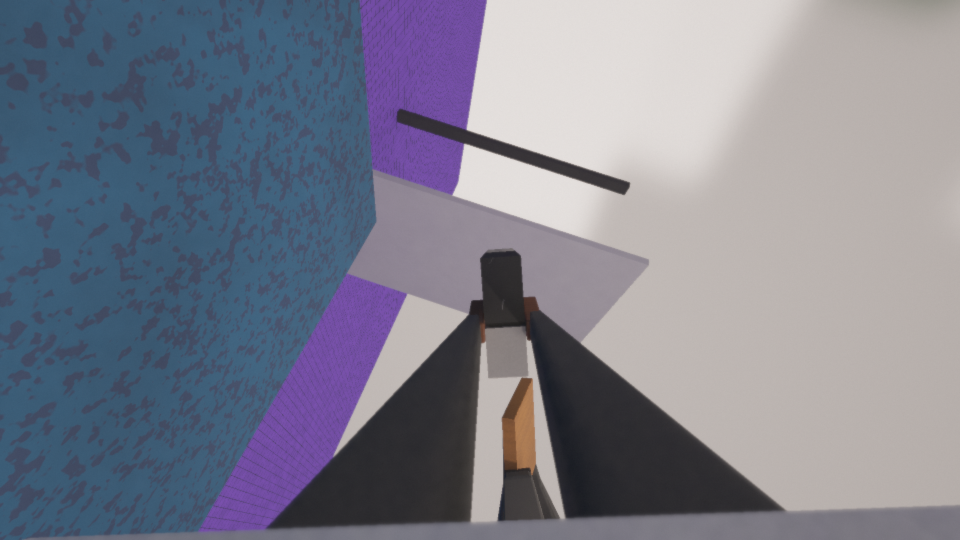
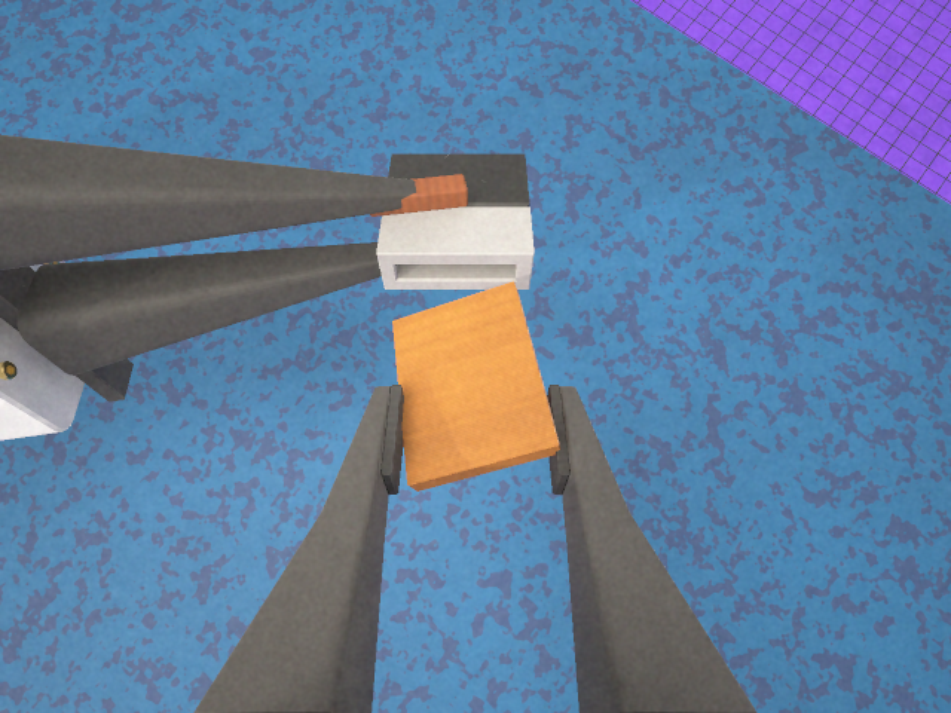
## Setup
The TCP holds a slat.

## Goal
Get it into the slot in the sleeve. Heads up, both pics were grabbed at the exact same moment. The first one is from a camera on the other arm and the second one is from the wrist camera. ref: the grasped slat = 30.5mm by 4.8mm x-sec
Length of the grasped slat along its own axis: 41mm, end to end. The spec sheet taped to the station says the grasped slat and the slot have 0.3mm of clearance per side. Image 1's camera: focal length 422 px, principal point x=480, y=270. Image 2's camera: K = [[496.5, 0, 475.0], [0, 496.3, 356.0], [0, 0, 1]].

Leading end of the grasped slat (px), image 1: x=518, y=396
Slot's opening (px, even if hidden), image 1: x=507, y=361
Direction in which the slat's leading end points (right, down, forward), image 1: [-0.07, -0.97, -0.23]
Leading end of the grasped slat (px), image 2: x=455, y=306
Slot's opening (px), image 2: x=456, y=273
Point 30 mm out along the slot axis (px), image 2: x=453, y=370
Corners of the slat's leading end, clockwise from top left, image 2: x=392, y=320, x=513, y=280, x=518, y=292, x=400, y=331
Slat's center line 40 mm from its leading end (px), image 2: x=483, y=464
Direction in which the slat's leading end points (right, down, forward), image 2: [-0.16, -0.83, 0.54]
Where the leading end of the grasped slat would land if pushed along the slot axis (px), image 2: x=456, y=263
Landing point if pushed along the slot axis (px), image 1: x=516, y=360
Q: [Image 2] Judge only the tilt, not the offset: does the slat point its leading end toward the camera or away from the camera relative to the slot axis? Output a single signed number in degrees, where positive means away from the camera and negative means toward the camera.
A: 0
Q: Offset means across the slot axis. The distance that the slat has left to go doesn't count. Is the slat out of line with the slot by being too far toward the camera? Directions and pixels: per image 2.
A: Yes
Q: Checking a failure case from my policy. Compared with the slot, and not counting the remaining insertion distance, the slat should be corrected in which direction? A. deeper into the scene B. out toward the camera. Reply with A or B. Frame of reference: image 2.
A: A
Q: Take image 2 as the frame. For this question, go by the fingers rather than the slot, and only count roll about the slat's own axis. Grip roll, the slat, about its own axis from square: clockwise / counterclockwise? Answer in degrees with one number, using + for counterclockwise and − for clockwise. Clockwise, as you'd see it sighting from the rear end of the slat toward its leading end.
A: 17
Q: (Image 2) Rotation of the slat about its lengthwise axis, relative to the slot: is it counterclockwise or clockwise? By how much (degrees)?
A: Counterclockwise, 17 degrees
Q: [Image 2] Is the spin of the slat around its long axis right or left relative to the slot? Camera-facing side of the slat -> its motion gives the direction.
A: Left
